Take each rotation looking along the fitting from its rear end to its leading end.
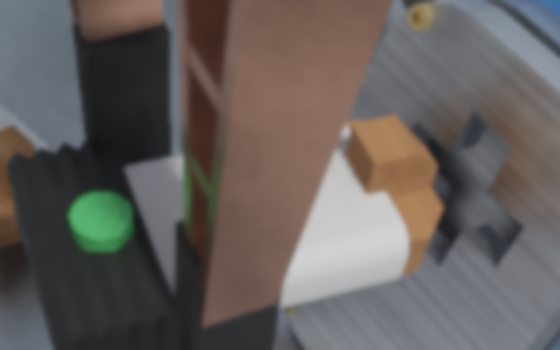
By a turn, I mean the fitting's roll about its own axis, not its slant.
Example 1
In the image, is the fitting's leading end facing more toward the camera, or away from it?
away
